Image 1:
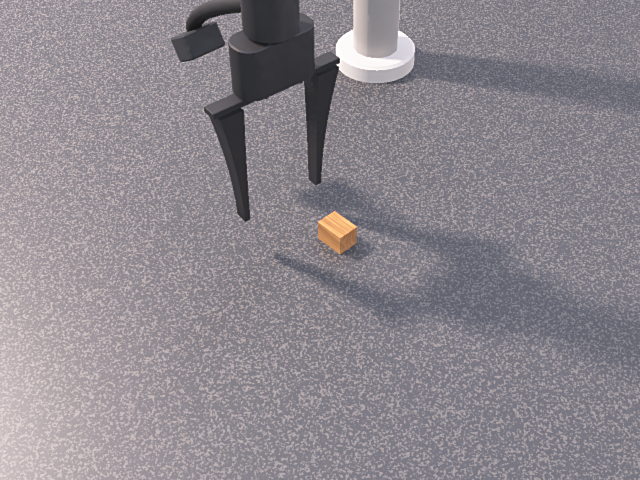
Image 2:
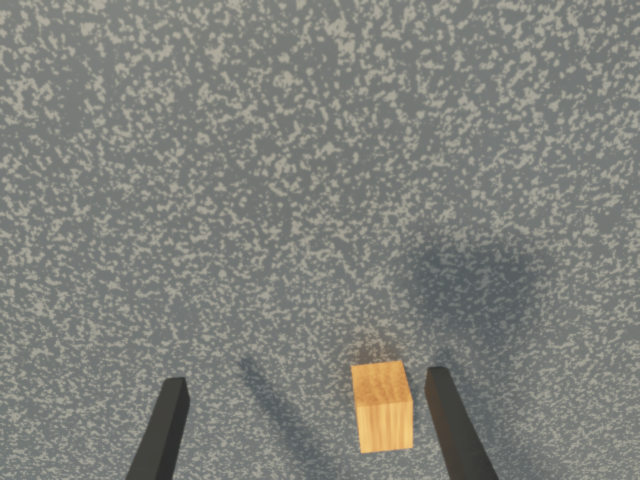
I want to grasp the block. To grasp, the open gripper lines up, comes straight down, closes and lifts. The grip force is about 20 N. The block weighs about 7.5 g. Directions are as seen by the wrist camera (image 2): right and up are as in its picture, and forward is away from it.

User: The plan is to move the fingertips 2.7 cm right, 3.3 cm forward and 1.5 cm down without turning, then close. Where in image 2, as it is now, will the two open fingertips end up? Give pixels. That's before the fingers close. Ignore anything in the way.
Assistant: (285, 397) and (476, 389)

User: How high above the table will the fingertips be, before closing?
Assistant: 1.6 cm

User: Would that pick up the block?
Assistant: Yes
